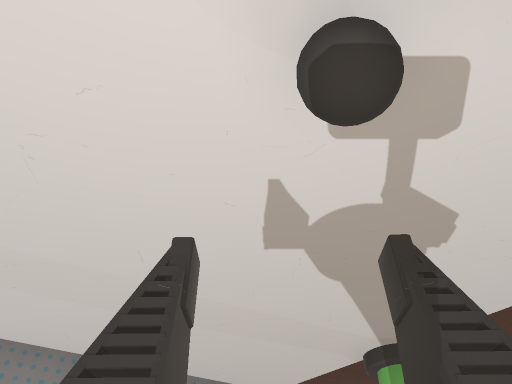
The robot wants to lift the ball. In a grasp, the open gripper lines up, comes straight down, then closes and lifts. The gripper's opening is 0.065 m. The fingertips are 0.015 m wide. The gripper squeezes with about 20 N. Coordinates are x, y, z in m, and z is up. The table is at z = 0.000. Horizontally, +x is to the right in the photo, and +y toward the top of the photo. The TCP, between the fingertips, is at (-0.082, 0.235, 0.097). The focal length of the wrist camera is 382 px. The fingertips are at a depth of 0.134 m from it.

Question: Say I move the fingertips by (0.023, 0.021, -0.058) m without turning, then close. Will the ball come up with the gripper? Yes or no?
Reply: No

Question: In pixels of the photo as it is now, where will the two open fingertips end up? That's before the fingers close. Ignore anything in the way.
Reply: (261, 103) and (419, 100)

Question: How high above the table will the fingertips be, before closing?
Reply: 0.039 m

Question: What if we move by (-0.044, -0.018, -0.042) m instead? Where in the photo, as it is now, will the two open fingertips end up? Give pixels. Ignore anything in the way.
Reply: (115, 194) and (257, 192)

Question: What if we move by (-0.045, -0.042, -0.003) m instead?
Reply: (107, 297) and (255, 295)
